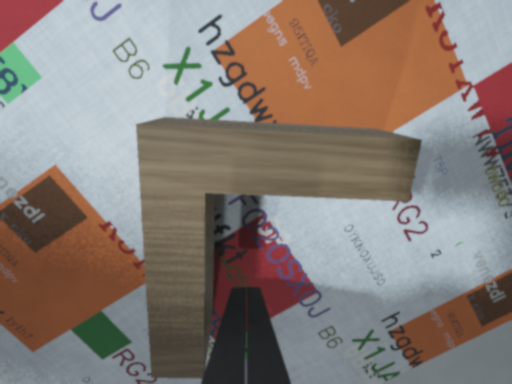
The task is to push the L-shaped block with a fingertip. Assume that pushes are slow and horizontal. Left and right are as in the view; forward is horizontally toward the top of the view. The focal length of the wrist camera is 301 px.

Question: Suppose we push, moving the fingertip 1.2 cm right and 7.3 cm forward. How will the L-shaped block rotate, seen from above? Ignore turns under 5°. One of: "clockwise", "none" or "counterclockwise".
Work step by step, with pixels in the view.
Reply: The push goes from (246, 292) to (279, 114).
In the view, it goes mostly up.
The center of mass is at (229, 212). Projected to the push's height, it's at (230, 207).
The push's line passes right of the center of mass.
Pushing up, right of the center of mass, turns it counterclockwise.
Answer: counterclockwise

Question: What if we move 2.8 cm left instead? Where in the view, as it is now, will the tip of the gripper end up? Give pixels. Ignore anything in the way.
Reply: (178, 293)

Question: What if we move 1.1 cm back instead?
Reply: (245, 314)

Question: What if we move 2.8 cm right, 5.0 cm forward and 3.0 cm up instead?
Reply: (343, 203)
